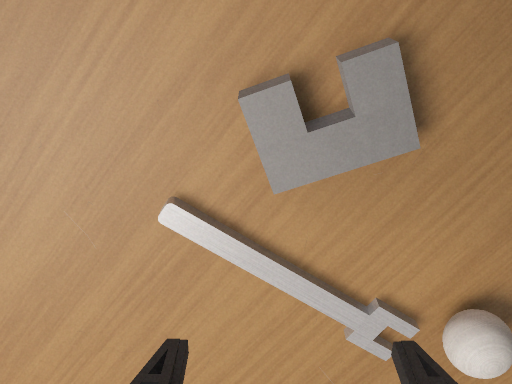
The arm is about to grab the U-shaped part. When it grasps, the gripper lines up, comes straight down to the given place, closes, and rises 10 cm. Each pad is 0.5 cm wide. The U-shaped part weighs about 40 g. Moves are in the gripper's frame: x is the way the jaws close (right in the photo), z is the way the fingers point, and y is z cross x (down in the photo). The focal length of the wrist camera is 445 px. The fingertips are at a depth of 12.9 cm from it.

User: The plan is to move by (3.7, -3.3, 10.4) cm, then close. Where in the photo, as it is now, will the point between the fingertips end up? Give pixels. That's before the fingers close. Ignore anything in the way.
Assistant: (357, 127)

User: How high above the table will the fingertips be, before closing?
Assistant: 0.5 cm

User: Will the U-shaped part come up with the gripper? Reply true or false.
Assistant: false
